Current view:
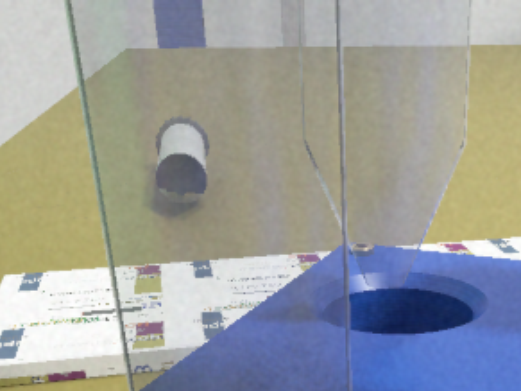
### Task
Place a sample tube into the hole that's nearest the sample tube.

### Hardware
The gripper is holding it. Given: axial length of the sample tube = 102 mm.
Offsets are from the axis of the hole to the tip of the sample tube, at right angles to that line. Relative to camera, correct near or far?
Far
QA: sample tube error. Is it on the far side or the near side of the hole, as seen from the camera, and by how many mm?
Near side, 5.5 mm
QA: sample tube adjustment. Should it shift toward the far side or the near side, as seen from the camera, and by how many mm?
Far side, 5.5 mm
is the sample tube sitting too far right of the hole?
no
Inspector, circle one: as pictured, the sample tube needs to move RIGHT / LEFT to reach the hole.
Right
